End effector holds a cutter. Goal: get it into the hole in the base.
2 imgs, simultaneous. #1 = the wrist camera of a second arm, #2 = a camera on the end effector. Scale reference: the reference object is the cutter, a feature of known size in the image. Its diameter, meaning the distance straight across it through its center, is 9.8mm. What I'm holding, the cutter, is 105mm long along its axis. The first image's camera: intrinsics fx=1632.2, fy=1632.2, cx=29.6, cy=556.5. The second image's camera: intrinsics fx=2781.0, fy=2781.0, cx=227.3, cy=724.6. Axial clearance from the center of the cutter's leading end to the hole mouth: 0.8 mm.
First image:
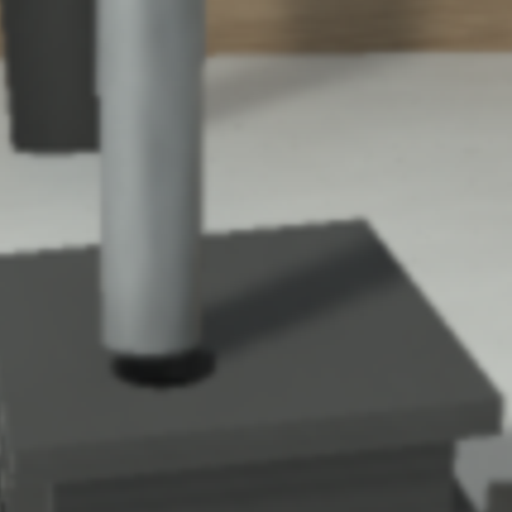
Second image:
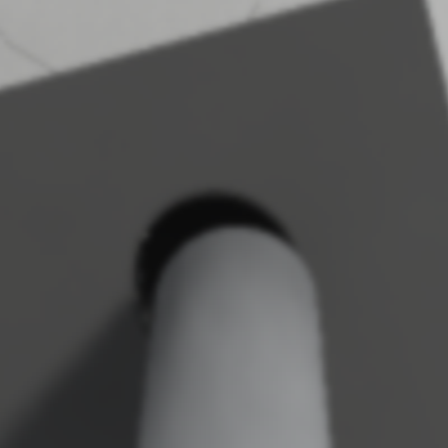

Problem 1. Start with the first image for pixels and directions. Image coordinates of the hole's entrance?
(164, 364)

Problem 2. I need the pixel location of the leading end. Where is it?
(151, 349)

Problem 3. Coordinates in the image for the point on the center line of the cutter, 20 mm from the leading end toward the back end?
(151, 144)

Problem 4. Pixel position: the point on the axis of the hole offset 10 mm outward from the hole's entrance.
(162, 269)

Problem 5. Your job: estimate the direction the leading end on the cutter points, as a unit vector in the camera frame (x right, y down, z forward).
[0.03, 0.92, 0.38]

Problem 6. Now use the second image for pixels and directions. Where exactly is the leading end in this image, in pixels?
(236, 303)

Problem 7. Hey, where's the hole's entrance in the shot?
(213, 278)

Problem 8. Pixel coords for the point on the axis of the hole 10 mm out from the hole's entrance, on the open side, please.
(212, 290)

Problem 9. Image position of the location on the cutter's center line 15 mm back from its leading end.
(235, 372)

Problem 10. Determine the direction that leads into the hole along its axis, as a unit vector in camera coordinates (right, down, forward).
[0.00, -0.23, 0.97]

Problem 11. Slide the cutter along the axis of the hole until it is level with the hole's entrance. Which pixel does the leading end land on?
(236, 302)

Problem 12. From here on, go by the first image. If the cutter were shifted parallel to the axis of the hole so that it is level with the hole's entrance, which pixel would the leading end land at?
(151, 357)

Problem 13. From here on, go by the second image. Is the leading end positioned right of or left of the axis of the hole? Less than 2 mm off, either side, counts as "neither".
neither

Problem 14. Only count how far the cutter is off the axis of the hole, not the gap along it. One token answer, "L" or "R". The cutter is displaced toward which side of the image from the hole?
R

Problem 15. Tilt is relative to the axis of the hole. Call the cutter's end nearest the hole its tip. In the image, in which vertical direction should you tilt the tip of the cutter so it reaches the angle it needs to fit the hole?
Down

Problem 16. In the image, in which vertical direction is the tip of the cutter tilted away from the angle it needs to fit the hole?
Up

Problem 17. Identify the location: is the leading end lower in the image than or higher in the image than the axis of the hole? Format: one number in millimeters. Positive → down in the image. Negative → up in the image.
1

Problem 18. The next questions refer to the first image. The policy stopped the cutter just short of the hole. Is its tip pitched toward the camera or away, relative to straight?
Its tip is pitched toward the camera.
